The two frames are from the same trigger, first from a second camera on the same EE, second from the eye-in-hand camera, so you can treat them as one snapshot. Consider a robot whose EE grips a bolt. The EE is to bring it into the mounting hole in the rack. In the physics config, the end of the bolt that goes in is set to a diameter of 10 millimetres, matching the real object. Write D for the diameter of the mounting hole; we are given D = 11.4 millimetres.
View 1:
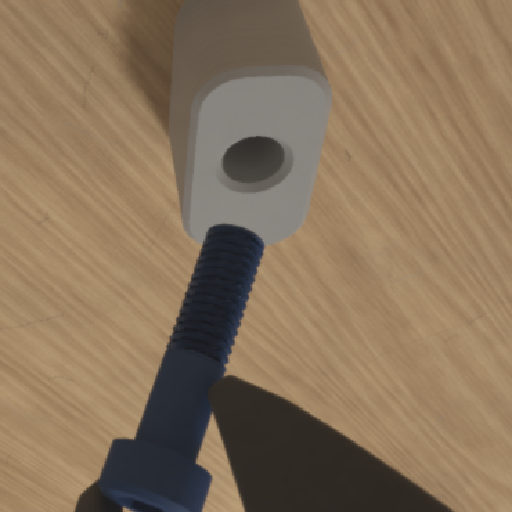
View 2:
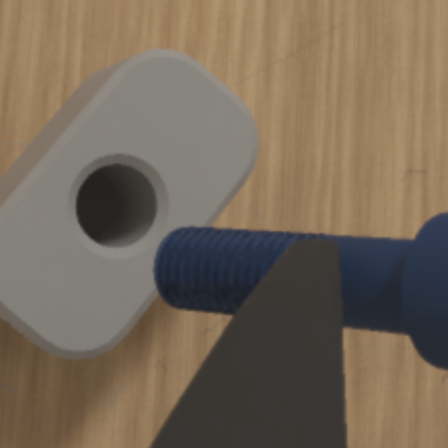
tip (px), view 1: (236, 238)
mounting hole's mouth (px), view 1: (254, 164)
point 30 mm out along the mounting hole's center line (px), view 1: (284, 286)
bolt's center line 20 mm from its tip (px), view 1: (199, 346)
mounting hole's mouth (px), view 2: (118, 205)
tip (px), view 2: (181, 267)
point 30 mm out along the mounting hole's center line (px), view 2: (172, 209)
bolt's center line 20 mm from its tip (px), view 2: (306, 277)
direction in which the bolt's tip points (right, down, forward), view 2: [-0.71, 0.10, 0.70]
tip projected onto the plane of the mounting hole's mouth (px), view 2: (140, 258)
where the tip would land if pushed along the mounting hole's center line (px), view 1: (218, 152)
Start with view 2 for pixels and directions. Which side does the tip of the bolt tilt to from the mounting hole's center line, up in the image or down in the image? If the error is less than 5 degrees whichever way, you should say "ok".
ok
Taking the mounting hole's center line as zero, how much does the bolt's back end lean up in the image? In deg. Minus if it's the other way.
-1
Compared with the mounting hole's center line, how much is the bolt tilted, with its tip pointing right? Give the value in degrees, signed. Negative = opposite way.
-29
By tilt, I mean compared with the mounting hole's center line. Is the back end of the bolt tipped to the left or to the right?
right
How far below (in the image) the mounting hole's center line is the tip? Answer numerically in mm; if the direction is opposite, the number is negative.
7.0
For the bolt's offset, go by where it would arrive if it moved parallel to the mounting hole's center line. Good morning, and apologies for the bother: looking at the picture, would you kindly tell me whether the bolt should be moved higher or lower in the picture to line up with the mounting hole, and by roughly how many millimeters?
Higher, by 7.0 mm
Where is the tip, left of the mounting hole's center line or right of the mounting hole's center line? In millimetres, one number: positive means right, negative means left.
3.1
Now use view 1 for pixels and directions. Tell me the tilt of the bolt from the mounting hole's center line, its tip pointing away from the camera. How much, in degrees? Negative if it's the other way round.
-12
